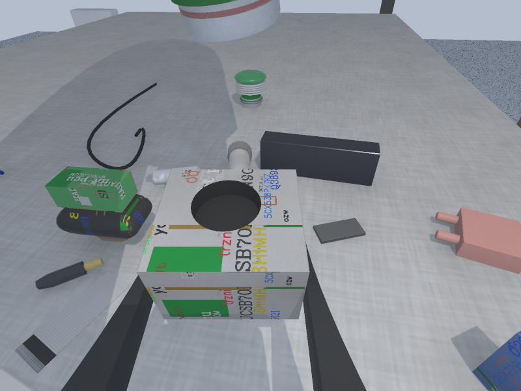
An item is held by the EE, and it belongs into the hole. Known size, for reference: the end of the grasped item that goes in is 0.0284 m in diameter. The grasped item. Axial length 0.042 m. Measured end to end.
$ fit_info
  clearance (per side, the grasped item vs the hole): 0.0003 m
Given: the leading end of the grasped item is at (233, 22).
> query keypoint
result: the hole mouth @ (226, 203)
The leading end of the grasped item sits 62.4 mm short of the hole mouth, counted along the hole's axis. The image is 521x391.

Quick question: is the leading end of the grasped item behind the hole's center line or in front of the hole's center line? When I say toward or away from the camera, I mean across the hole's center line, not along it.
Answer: behind

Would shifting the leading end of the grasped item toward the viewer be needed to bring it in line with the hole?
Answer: yes

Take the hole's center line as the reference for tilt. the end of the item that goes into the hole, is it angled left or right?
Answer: right

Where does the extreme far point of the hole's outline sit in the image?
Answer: (224, 180)

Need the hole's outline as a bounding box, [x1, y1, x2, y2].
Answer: [190, 180, 260, 231]

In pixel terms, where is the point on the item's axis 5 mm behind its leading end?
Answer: (229, 3)

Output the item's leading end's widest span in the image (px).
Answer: 90 px

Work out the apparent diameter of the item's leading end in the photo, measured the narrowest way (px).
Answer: 31 px

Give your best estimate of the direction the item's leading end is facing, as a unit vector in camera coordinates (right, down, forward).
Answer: [0.15, 0.65, 0.74]

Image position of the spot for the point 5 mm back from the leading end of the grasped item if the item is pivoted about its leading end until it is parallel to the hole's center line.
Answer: (232, 2)

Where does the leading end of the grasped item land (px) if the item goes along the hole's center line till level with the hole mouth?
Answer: (242, 178)
